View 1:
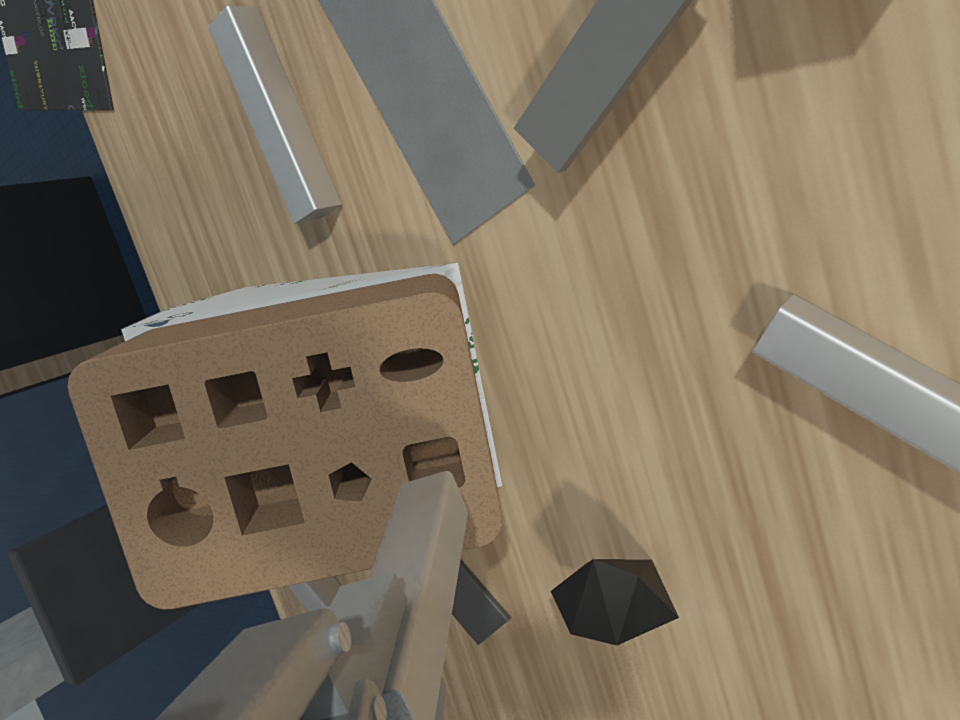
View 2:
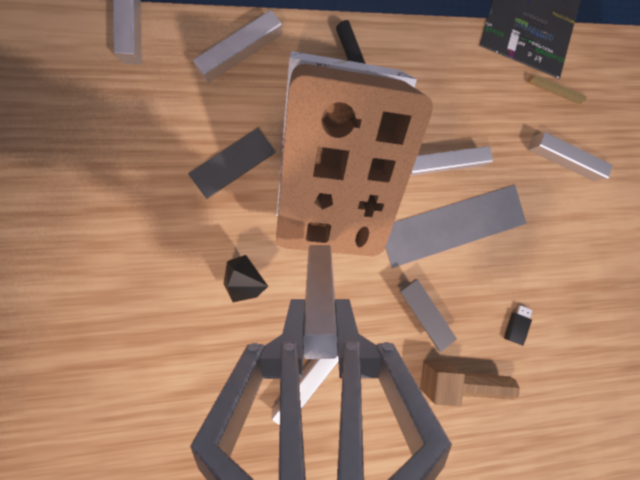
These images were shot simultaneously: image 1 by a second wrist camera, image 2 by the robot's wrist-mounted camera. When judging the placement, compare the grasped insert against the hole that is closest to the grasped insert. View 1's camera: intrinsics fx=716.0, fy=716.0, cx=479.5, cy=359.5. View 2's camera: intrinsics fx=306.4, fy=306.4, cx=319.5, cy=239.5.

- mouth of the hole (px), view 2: (318, 232)
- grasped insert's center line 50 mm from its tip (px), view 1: (406, 611)
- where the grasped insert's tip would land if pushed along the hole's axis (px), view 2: (318, 233)
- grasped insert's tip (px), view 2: (319, 254)
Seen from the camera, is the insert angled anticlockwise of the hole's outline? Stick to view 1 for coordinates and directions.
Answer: Yes
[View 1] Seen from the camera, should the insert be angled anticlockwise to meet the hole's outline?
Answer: No
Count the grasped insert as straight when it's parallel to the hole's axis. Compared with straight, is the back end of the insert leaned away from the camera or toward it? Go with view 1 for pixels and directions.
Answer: Away from the camera
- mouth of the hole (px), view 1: (434, 466)
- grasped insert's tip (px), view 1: (434, 500)
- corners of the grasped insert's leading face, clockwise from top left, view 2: (308, 244), (331, 244), (331, 264), (308, 264)
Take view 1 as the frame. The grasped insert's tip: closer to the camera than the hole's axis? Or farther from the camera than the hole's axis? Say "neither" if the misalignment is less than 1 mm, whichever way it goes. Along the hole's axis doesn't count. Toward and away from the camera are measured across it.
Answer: neither
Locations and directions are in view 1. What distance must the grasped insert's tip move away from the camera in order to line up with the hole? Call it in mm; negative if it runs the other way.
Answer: 0
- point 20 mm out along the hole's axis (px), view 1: (433, 491)
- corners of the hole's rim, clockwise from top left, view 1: (400, 446), (456, 435), (466, 486), (412, 497)
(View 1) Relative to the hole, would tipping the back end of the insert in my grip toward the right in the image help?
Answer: Yes
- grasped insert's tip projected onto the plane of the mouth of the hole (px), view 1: (435, 466)
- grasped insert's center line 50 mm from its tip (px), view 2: (320, 300)
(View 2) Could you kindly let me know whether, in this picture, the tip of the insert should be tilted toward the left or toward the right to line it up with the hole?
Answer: The tip should be tilted toward the left.
